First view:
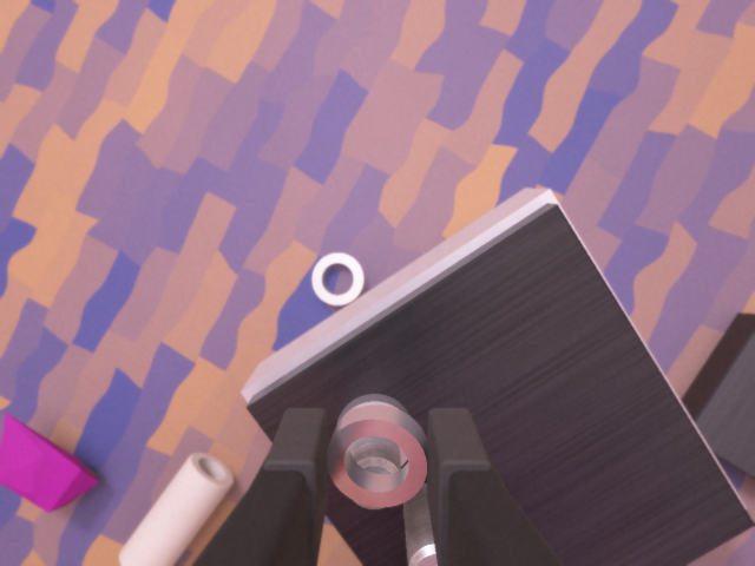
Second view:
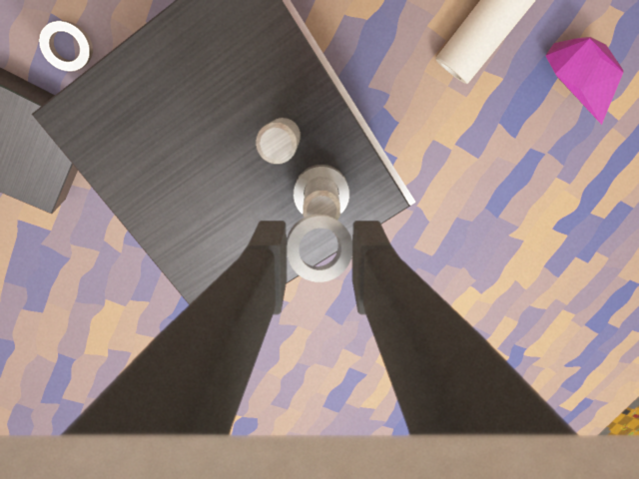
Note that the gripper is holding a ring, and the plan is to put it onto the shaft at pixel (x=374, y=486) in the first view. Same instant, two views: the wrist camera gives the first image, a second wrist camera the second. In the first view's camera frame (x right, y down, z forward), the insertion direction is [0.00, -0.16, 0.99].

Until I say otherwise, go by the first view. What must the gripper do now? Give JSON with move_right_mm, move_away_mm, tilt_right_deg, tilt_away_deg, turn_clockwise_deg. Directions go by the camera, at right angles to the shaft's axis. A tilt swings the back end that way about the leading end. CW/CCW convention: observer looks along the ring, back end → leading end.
{"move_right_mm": -1.3, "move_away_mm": 10.3, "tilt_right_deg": 8, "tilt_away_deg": -9, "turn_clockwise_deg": 0}

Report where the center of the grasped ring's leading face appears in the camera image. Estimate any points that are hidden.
[380, 447]

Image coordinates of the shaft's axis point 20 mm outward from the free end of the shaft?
[373, 541]

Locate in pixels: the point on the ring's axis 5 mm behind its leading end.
[376, 461]

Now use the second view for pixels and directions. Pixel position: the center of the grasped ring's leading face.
[317, 246]

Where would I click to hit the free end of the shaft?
[321, 210]

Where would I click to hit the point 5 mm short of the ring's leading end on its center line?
[319, 248]

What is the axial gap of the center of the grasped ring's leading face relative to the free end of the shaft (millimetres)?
3.5

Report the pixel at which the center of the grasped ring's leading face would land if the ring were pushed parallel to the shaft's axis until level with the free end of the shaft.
[317, 242]

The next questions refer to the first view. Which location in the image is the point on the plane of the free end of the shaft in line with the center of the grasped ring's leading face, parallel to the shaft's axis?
[380, 440]
